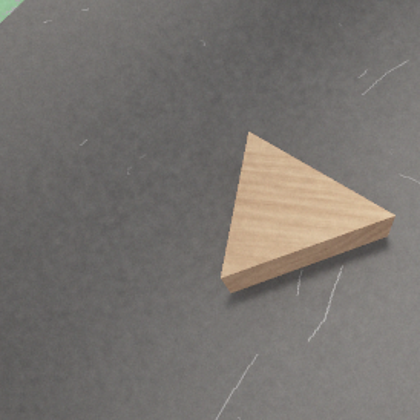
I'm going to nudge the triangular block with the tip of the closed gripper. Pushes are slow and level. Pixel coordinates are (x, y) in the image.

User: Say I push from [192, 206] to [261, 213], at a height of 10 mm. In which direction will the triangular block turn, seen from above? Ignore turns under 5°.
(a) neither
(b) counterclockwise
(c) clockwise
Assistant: a
